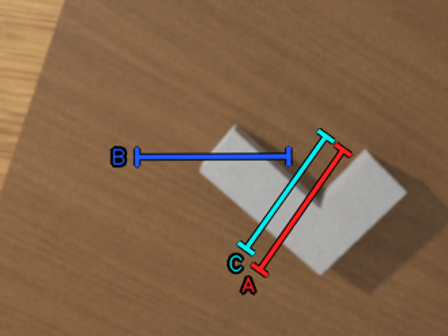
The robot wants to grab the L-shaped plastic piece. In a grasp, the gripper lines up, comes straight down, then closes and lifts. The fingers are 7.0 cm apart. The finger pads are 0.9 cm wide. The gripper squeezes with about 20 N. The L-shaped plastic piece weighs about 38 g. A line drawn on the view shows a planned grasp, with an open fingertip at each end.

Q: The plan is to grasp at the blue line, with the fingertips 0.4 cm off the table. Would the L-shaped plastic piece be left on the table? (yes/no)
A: yes
